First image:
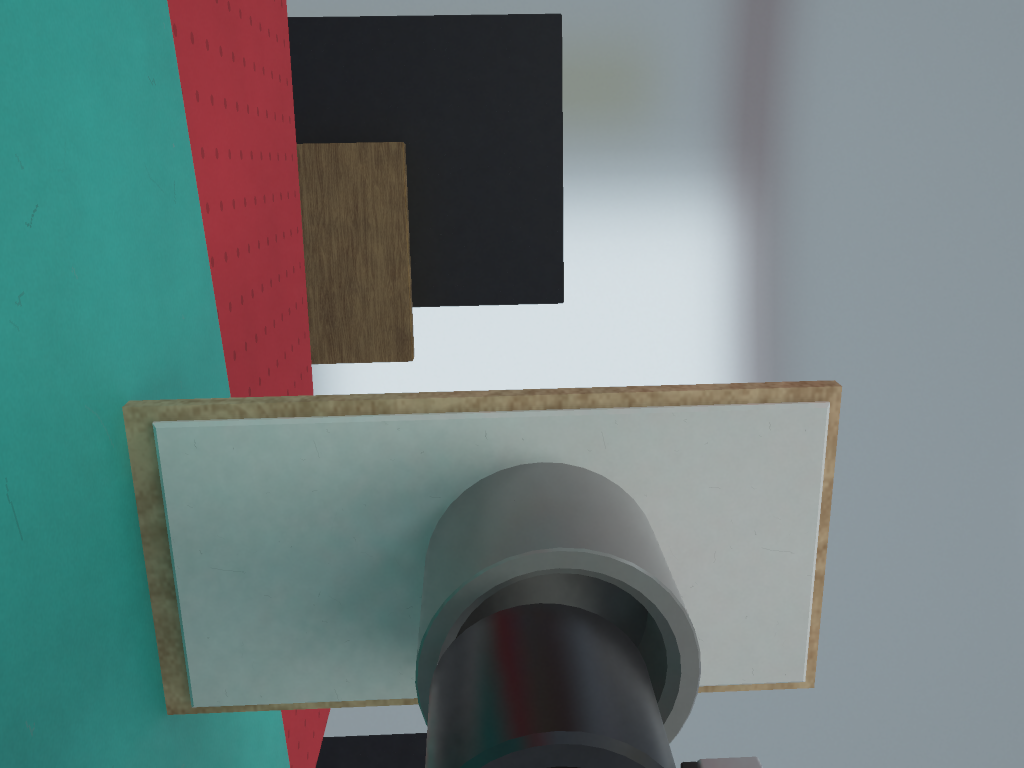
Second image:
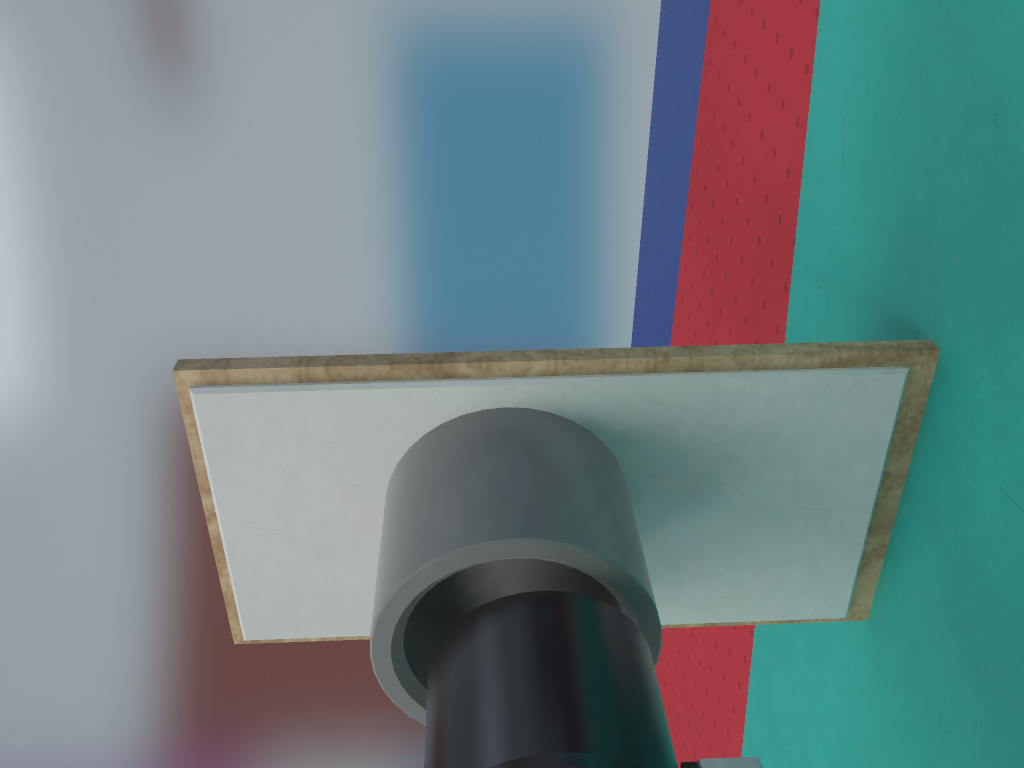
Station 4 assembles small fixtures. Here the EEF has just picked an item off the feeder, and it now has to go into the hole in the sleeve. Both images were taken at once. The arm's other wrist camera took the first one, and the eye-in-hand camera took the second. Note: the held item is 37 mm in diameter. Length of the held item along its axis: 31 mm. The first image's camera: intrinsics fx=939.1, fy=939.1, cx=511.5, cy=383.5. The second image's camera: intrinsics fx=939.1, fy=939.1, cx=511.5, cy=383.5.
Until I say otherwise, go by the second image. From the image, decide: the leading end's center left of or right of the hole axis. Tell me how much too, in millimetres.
4 mm right
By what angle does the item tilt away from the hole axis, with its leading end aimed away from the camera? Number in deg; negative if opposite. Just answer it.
2.1
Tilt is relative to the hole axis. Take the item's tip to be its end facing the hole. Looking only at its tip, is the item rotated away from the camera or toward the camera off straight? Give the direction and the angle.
Away from the camera, 2.1°
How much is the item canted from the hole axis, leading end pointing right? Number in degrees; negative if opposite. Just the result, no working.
-0.1
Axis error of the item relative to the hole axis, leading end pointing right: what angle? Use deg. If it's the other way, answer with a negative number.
-0.1
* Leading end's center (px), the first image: (540, 699)
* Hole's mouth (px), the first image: (559, 678)
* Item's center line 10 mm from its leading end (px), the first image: (545, 740)
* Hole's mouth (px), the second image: (516, 651)
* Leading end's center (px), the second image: (540, 676)
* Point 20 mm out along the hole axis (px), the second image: (523, 753)
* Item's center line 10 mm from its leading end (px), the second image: (545, 725)
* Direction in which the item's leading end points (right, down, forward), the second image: [-0.05, -0.49, 0.87]
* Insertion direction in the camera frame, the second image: [-0.05, -0.52, 0.85]
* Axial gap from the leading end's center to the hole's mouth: 6 mm
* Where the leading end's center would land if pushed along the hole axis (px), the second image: (538, 650)
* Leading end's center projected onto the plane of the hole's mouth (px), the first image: (537, 679)
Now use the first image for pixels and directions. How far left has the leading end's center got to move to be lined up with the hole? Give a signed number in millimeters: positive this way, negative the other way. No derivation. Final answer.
-4
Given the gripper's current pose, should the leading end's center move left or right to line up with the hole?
Right
